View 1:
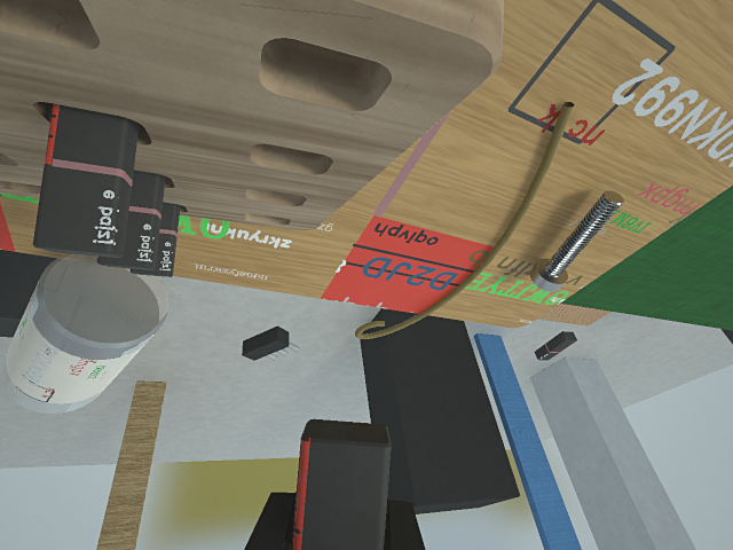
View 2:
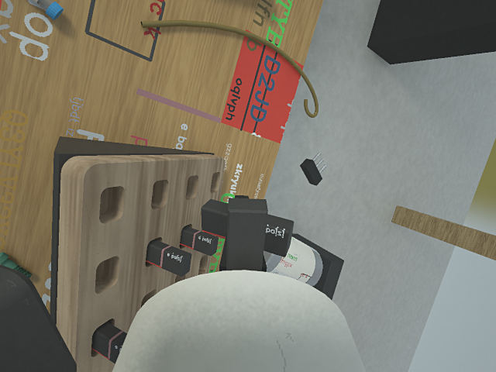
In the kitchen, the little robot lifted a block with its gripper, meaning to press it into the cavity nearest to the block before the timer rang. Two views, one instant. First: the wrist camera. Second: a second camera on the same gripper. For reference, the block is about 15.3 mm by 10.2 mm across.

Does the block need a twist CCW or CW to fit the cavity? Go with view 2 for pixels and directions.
It needs a 17.6° twist CW.

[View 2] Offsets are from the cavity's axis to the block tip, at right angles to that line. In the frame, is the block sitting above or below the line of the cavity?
Above

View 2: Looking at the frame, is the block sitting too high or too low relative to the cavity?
Too high

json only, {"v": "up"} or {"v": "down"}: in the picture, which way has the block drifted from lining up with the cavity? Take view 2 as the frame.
{"v": "up"}

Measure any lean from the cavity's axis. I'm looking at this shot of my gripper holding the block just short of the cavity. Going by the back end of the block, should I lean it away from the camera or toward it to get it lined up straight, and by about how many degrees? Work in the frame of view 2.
Toward the camera, 2.6°

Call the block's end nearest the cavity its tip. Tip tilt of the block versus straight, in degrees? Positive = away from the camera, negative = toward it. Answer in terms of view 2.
-2.6°
